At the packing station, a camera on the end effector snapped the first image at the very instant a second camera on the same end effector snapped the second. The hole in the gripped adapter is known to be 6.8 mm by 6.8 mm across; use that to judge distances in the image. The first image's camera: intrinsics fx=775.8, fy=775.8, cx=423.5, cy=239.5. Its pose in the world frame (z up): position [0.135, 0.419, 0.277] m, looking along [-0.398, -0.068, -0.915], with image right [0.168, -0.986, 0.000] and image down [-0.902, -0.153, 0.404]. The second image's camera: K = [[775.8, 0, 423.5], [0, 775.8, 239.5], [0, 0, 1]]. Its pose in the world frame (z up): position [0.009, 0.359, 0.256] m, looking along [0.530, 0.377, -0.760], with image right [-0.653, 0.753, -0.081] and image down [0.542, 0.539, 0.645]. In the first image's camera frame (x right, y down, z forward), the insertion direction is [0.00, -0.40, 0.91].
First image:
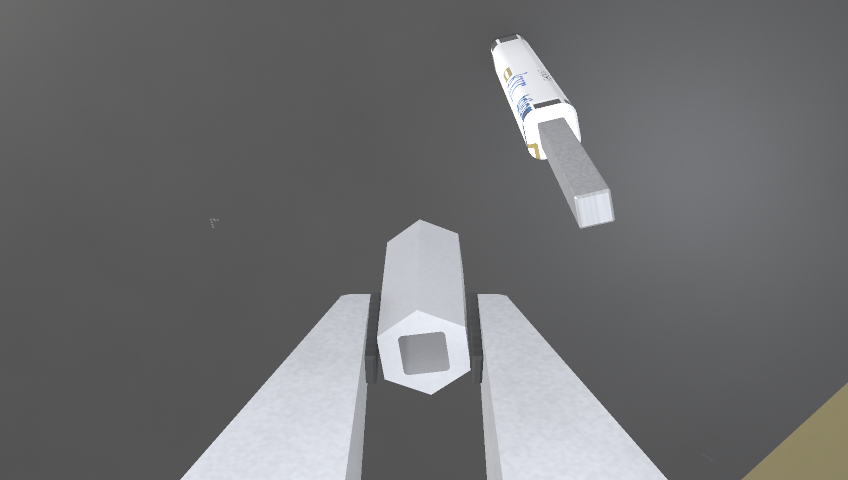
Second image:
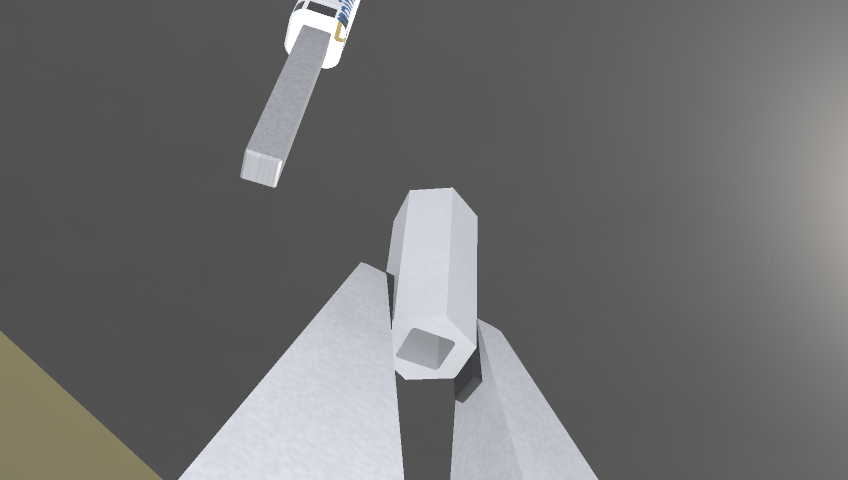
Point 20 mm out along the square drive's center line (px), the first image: [621, 258]
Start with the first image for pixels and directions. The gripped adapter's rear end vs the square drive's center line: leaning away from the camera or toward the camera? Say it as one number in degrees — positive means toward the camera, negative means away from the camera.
-2
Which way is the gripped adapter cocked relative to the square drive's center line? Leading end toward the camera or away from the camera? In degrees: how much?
Toward, 2 degrees
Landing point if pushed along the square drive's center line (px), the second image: [435, 216]
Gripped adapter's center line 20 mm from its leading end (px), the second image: [429, 296]
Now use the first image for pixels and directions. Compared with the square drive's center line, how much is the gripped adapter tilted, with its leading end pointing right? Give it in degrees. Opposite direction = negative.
1
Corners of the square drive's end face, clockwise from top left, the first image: [577, 199], [608, 192], [612, 220], [582, 227]
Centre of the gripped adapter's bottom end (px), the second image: [435, 217]
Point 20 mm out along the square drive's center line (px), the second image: [228, 247]
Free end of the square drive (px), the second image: [260, 170]
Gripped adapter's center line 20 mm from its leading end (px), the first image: [424, 313]
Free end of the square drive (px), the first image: [595, 209]
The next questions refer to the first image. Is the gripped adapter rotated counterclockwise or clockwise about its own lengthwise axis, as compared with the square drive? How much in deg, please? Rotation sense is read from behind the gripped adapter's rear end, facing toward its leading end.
Clockwise, 6 degrees
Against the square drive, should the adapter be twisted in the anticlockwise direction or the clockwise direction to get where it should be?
anticlockwise
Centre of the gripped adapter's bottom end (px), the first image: [425, 255]
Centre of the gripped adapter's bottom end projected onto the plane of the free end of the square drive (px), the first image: [425, 254]
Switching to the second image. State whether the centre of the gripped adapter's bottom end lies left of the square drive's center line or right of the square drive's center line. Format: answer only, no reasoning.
Right
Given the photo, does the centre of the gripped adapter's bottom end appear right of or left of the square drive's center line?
Right
